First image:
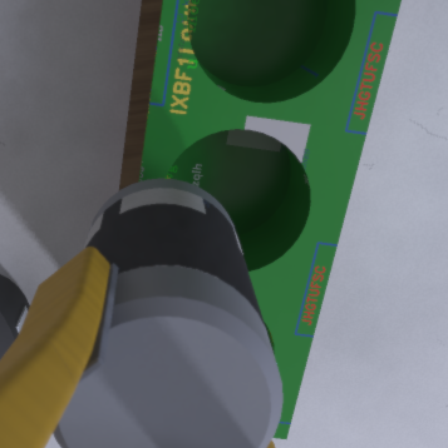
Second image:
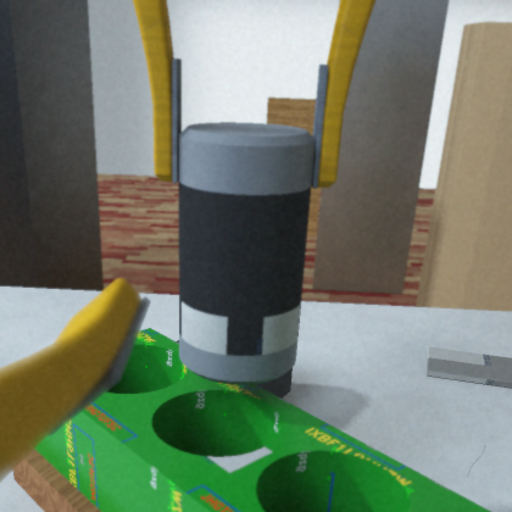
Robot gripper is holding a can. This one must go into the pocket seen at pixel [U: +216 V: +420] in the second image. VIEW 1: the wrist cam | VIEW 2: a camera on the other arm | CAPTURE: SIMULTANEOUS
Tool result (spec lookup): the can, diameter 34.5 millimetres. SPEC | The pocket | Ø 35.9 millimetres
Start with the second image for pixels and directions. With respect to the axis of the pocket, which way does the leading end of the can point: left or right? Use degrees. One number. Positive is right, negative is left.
0

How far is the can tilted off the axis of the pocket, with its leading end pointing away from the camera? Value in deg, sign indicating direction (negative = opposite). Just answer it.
0

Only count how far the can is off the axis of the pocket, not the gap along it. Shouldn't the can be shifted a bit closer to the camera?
Yes
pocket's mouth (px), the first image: (235, 204)
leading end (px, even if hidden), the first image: (162, 249)
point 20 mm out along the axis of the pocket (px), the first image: (245, 232)
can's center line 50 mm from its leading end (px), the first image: (163, 358)
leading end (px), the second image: (237, 361)
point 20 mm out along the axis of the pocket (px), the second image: (218, 355)
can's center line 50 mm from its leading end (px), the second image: (244, 189)
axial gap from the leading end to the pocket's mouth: 10 mm
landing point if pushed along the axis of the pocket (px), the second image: (236, 389)
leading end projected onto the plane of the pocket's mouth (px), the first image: (161, 234)
